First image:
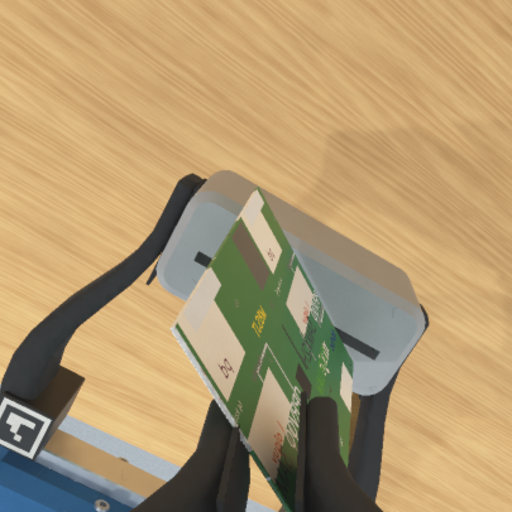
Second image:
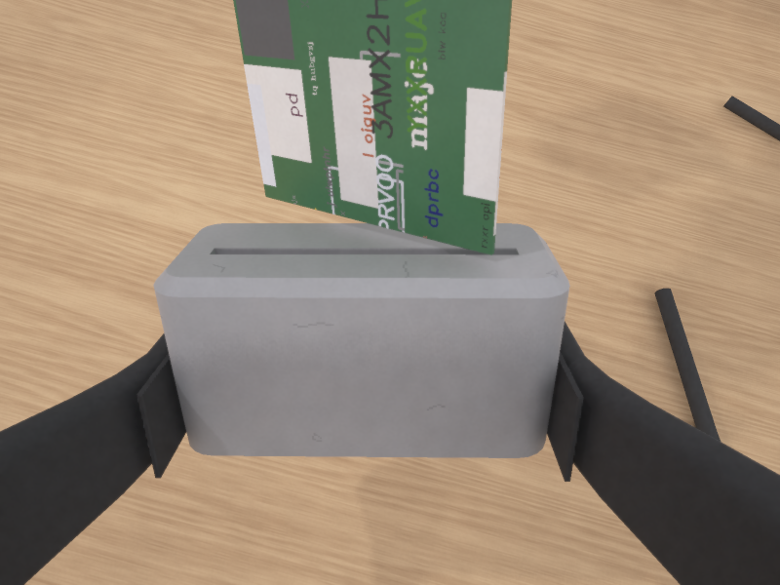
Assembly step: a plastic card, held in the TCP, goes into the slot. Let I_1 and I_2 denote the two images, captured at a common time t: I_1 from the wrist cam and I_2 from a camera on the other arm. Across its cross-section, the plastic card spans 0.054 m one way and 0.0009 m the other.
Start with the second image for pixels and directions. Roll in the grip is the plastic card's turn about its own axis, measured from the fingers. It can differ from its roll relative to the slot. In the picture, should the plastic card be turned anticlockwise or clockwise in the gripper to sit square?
clockwise
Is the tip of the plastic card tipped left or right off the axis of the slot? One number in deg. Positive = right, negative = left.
1.9
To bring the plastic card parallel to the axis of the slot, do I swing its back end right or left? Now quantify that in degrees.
1.9° right
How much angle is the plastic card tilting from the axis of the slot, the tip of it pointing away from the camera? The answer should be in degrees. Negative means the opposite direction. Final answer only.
4.8
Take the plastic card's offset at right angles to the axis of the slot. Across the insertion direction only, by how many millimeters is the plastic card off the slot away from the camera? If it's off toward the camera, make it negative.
+9.6 mm
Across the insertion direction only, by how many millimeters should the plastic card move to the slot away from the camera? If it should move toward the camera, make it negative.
-9.6 mm
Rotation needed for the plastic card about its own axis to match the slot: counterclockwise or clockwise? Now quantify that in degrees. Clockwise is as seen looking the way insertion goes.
32.5° counterclockwise
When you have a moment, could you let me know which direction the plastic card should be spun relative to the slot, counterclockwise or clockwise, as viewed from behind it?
Counterclockwise
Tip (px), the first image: [307, 279]
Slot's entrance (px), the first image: [289, 307]
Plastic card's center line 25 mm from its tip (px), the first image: [298, 317]
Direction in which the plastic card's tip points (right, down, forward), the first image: [0.10, -0.45, 0.89]
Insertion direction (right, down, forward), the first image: [0.03, -0.40, 0.92]
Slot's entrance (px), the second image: [364, 251]
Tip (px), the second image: [366, 222]
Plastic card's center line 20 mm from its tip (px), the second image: [360, 119]
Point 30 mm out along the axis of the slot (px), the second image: [358, 76]
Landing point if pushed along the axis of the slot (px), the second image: [367, 232]
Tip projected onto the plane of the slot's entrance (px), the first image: [307, 277]
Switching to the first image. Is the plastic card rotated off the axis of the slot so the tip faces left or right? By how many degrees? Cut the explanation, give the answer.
3.5° right
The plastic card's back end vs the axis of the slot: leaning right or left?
Left
